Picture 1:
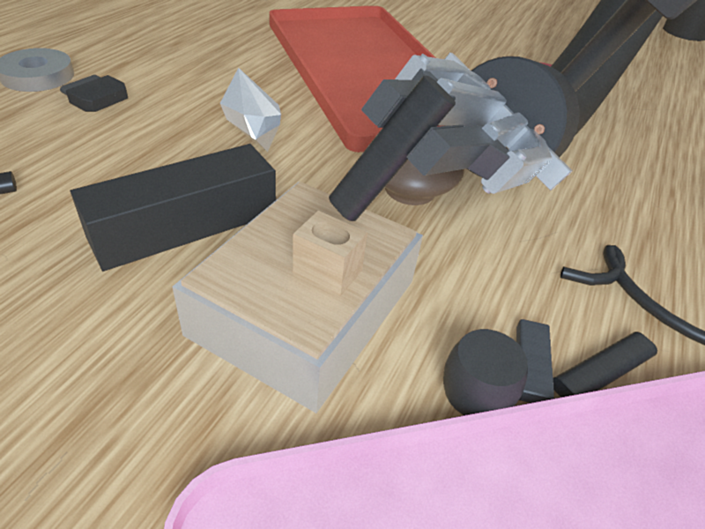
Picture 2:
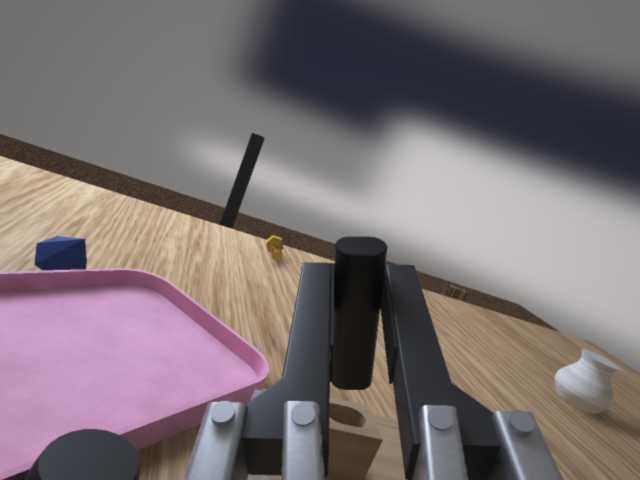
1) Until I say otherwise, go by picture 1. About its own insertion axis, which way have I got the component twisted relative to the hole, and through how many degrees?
Clockwise, through 9 degrees.

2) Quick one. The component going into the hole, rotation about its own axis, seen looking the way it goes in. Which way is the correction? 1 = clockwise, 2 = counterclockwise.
2

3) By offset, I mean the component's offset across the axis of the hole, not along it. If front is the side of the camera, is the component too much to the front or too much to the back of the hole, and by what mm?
Too much to the front, 1.4 mm.

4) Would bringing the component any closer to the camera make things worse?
Yes

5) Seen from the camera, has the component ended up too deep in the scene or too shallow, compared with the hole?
Too shallow

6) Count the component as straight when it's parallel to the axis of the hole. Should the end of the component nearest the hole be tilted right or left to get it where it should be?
right

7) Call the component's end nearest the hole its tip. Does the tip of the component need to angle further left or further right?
Further right

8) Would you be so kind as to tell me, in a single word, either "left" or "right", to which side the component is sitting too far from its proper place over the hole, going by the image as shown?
right

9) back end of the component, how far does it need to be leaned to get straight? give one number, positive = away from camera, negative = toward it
-5°
